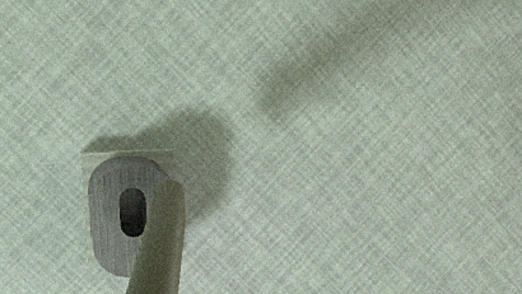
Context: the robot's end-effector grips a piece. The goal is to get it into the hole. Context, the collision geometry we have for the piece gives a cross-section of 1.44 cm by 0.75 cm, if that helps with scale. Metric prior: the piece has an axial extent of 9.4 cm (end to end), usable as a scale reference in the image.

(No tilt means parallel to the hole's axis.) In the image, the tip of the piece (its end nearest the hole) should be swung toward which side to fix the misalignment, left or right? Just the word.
left
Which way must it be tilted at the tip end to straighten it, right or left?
left
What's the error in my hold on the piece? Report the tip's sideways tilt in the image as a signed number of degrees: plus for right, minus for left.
9°
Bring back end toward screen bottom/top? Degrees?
Toward screen top, 2°
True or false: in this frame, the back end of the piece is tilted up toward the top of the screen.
False
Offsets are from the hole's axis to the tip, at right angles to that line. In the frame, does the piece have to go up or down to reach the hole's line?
It has to go down in the frame.
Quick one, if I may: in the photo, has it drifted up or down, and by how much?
Up, 7 mm
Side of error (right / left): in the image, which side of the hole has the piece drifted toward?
Right
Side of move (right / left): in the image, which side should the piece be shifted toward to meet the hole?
Left
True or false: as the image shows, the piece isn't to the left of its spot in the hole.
True
